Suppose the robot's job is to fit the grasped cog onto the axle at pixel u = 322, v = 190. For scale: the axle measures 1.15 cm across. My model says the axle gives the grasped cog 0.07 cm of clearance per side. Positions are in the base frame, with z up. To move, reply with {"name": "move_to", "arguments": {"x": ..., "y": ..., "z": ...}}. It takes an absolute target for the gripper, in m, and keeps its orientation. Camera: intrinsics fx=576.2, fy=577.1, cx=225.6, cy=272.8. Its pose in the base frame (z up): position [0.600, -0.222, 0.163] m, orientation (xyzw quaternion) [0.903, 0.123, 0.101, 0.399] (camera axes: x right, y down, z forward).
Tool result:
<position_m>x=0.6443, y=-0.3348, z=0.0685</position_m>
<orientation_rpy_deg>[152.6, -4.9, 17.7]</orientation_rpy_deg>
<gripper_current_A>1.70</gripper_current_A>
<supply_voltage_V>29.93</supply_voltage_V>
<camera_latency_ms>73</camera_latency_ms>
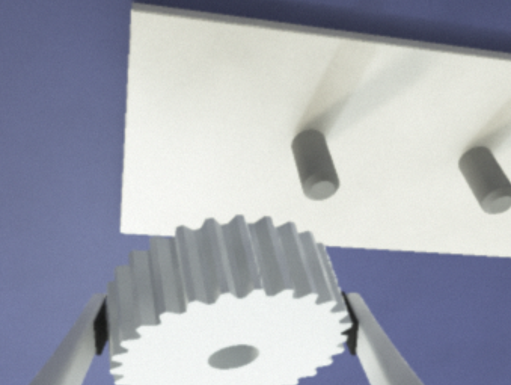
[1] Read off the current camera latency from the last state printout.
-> 73 ms
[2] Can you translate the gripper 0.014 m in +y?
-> {"name": "move_to", "arguments": {"x": 0.6443, "y": -0.3208, "z": 0.0685}}
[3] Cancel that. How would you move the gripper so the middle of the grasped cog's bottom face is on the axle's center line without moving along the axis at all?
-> {"name": "move_to", "arguments": {"x": 0.6763, "y": -0.3232, "z": 0.0685}}
